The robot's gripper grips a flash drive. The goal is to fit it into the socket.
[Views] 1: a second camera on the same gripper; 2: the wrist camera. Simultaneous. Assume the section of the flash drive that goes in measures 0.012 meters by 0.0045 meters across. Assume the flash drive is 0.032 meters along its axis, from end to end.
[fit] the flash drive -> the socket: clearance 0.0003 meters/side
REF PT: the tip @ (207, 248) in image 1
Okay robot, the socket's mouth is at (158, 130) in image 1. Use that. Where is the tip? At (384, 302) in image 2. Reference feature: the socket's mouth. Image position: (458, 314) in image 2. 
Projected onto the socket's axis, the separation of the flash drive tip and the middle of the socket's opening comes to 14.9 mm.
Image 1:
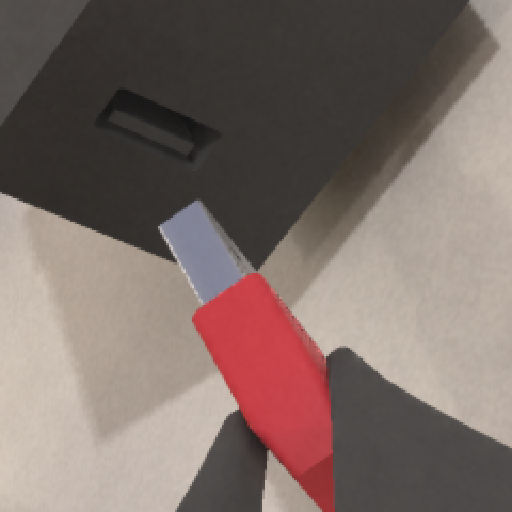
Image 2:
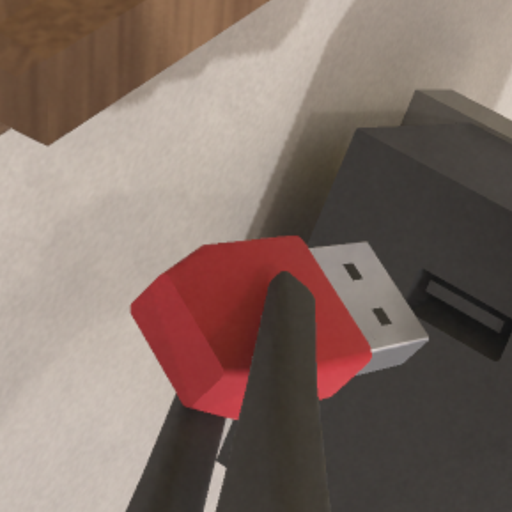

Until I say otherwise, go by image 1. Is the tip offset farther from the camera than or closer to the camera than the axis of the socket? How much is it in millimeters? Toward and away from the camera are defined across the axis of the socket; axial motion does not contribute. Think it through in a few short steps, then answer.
Image 1: tip at (207, 248), socket at (158, 130)
Image 2: tip at (384, 302), socket at (458, 314)
Let g be the gap along the axis, d the offset away from image 1's camera, and s the offset to the right in image 1
s ≈ 0.0 mm
In image 1 it looks 11.7 mm out along the axis: 0.6 g + 0.8 d = 11.7
In image 2 it looks -3.4 mm across the axis (down is positive): -0.99 d + 0.16 s = -3.4
Solving: g = 14.9 mm, d = 3.4 mm
Answer: 3.4 mm farther
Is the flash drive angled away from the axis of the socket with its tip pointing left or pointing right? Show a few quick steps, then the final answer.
Tip at (207, 248)
20 mm back along its center line: (291, 394)
If it were straight, that would be at (267, 393)
The difference has a component of 22.6 px right
At about 11.98 px/mm, that's 22.6 / 11.98 = 1.9 mm
Its tail end leans asin(1.9 / 20) = 5° that way, so its tip points left
Answer: left
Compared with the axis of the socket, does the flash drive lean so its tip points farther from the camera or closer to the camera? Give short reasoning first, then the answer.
Tip at (207, 248)
20 mm back along its center line: (291, 394)
If it were straight, that would be at (267, 393)
The difference has a component of 11.4 px farther from the camera
At about 8.46 px/mm, that's 11.4 / 8.46 = 1.3 mm
Its tail end leans asin(1.3 / 20) = 4° that way, so its tip points closer to the camera
Answer: closer
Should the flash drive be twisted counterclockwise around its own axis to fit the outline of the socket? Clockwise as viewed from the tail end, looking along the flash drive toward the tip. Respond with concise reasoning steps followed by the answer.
Across its tip, its midline runs from (186, 262) to (227, 234)
Matched to the socket, that would run from (193, 267) to (220, 229)
So it's rolled about 25° clockwise
Answer: yes
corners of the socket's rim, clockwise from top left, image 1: (120, 86), (224, 133), (195, 172), (90, 126)
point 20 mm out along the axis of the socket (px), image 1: (210, 256)
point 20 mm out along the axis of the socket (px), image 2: (375, 340)
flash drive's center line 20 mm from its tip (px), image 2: (261, 324)
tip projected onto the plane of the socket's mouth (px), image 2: (445, 285)
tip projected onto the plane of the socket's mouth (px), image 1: (169, 156)
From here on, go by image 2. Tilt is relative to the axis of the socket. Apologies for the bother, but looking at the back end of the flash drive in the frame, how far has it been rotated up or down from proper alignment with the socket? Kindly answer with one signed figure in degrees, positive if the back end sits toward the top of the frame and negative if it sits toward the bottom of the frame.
+3°
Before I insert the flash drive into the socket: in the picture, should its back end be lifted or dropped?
Dropped
